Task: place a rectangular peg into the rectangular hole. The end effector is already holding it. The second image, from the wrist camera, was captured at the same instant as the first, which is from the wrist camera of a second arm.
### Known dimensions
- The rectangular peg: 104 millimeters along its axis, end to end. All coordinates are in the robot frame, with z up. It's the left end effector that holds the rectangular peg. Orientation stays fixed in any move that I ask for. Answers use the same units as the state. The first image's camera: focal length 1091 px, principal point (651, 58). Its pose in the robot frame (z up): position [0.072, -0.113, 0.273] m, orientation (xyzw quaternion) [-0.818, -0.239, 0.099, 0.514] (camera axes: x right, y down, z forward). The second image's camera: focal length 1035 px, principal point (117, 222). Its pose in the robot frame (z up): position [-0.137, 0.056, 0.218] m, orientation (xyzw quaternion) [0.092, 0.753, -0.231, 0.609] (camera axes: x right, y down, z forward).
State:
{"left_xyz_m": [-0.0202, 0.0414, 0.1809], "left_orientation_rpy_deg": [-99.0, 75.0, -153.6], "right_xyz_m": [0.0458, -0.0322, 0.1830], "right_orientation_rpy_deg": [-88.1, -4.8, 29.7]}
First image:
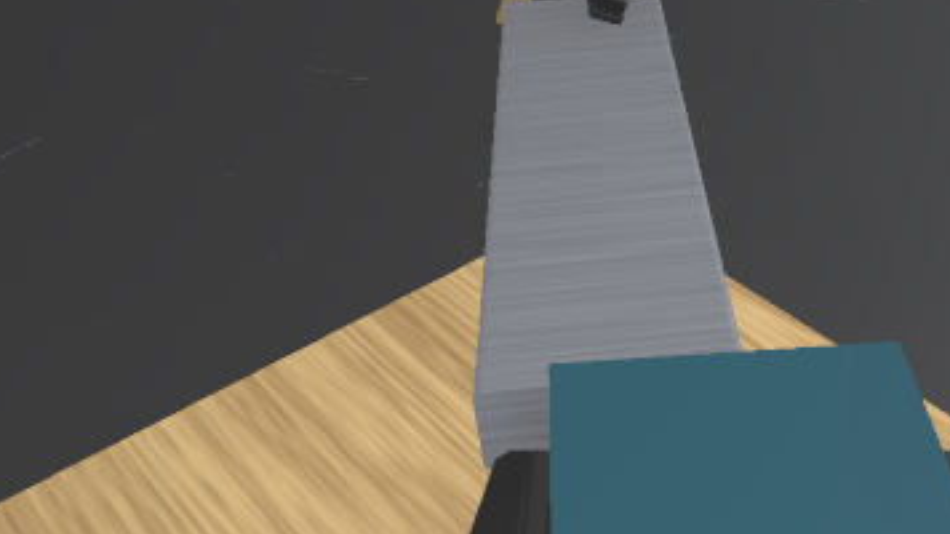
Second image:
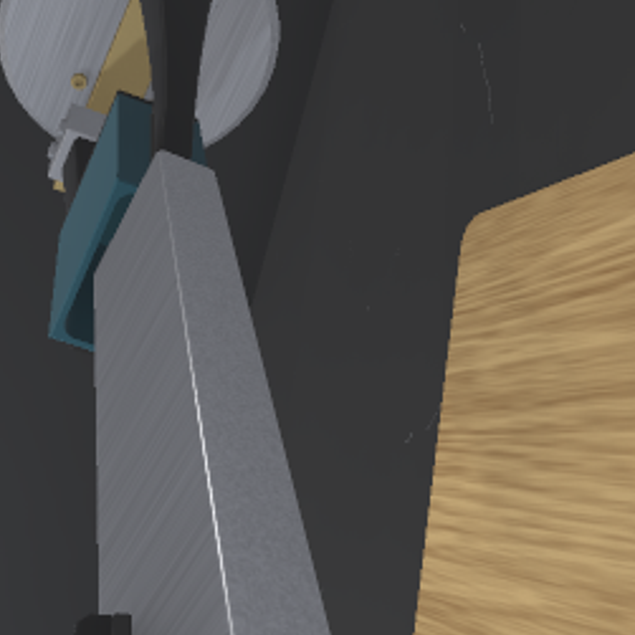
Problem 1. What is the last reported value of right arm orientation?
[-88.1, -4.8, 29.7]

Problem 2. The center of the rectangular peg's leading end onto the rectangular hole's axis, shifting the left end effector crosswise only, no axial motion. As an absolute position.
[-0.0103, 0.0483, 0.1820]
